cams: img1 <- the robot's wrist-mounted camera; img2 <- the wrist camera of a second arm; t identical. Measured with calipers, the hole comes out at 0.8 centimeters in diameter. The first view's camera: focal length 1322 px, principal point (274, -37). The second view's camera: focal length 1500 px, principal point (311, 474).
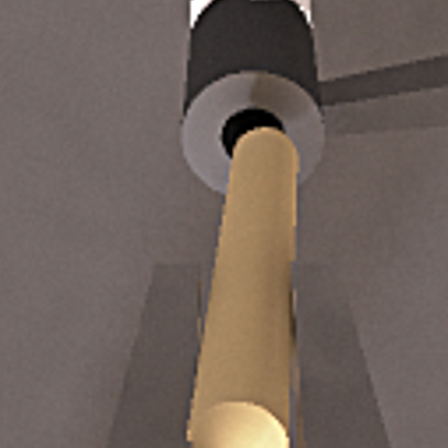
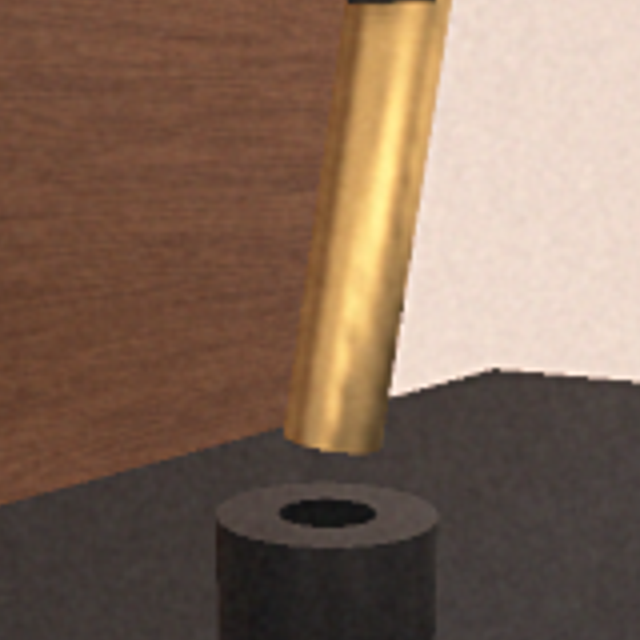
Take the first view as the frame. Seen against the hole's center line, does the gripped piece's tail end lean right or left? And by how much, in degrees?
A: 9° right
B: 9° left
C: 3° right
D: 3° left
D
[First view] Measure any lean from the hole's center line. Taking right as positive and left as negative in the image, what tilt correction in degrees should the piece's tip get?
-3°
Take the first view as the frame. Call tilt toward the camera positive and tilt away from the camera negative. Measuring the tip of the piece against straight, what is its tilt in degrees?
-8°
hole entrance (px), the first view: (253, 136)
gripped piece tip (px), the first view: (265, 158)
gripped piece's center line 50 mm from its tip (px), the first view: (243, 382)
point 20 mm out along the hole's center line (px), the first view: (254, 223)
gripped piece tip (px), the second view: (332, 440)
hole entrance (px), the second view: (327, 512)
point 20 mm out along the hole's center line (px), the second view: (329, 261)
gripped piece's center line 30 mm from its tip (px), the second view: (392, 43)
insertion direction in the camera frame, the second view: [-0.01, 0.96, 0.27]
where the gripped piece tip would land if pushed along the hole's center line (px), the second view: (331, 518)
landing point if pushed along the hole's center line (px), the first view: (264, 133)
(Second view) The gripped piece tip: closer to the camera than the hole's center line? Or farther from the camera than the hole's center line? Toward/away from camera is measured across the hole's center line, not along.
closer
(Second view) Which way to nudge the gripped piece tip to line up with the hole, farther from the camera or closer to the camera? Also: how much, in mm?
farther, 1.4 mm
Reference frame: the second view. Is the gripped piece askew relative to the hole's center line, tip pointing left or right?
left
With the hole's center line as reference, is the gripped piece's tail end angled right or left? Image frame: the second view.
right
